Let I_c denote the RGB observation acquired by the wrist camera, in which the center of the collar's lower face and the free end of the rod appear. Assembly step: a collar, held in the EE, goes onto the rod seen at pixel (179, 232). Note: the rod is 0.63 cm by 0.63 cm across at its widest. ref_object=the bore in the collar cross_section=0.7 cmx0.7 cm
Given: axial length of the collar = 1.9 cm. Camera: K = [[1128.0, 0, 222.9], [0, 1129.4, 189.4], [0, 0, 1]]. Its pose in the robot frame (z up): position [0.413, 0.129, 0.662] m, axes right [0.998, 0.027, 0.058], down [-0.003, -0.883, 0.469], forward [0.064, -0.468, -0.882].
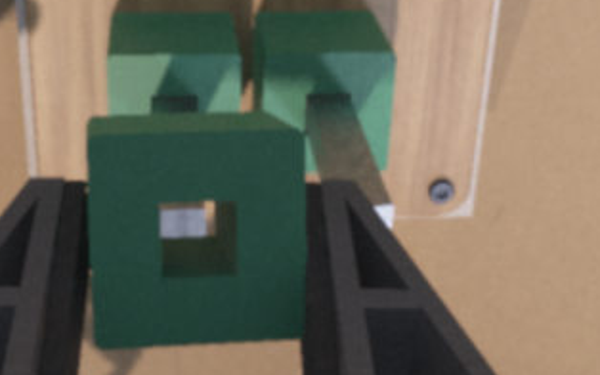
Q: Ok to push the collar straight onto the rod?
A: Not yet. Swing the collar's back end 4 deg left and 19 deg away from the camera, pivoting on its leading end. Shift the collar 12 mm away from the camera. Then slide it straight on.

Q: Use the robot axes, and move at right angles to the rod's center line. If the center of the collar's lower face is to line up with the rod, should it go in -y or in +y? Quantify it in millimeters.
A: -y, 12 mm

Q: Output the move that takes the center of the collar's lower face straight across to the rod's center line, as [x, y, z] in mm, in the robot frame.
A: [0.2, -11.6, 0.0]

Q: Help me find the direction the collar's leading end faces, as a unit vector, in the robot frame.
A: [-0.05, -0.33, -0.94]
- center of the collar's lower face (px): [182, 204]
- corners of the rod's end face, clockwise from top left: [153, 210], [205, 209], [205, 253], [154, 254]
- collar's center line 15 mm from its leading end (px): [194, 231]
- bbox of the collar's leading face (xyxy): [86, 110, 274, 298]
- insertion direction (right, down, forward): [-0.06, -0.47, 0.88]

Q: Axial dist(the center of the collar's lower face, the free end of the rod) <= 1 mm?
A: no
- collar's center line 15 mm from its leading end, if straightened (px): [186, 279]
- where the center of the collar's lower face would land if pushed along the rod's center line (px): [179, 147]
